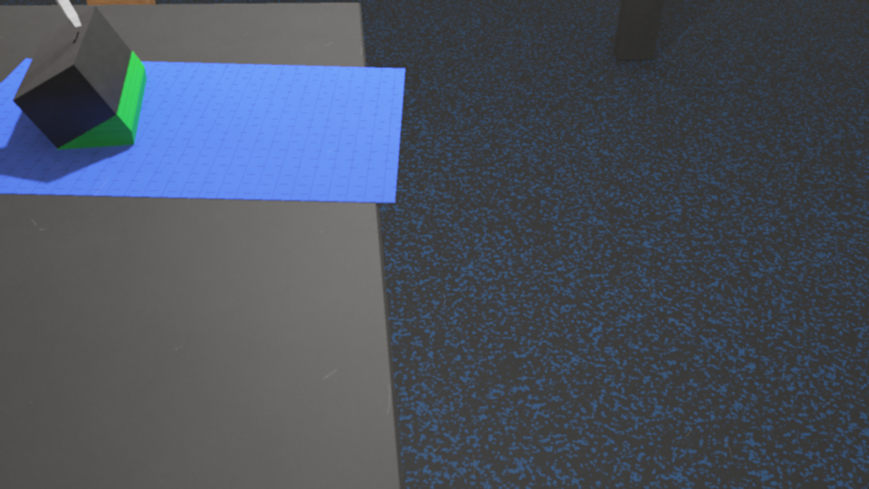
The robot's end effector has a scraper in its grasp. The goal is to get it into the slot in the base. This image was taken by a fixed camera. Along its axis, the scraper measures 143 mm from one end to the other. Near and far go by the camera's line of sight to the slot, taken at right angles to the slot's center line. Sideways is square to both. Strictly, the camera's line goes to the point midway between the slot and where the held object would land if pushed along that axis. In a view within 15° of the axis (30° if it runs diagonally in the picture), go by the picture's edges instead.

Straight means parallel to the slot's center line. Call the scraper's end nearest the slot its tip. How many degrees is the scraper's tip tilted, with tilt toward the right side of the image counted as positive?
-9°
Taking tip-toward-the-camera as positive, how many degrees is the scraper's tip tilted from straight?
16 degrees
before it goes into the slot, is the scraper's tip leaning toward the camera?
yes
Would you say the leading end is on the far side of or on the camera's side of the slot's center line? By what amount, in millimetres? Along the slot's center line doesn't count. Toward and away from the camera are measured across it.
Unclear from this view: probably between 12 mm to the camera's side and 1 mm to the far side. I'd look again from closer, or from another side.
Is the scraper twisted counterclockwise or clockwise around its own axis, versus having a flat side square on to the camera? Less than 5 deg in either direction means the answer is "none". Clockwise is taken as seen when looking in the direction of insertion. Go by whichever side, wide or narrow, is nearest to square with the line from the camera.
clockwise
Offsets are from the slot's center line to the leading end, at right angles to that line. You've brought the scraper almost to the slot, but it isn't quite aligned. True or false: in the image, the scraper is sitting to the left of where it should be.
False
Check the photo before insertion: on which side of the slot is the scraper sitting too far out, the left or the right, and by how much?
The right, 6 mm
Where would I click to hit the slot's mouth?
[75, 37]
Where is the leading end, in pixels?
[78, 26]
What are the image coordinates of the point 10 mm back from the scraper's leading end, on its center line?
[69, 13]
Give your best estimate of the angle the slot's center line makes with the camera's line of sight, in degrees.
78
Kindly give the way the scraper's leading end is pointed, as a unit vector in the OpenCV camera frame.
[0.43, 0.85, 0.32]
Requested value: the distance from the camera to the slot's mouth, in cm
65.2 cm
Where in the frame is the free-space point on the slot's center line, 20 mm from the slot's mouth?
[55, 13]
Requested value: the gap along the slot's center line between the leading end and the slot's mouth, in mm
6
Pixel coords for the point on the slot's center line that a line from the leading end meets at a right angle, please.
[69, 30]
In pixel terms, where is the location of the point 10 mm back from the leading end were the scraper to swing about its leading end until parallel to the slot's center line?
[68, 14]
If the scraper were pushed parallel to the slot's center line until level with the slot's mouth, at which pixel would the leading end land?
[84, 33]
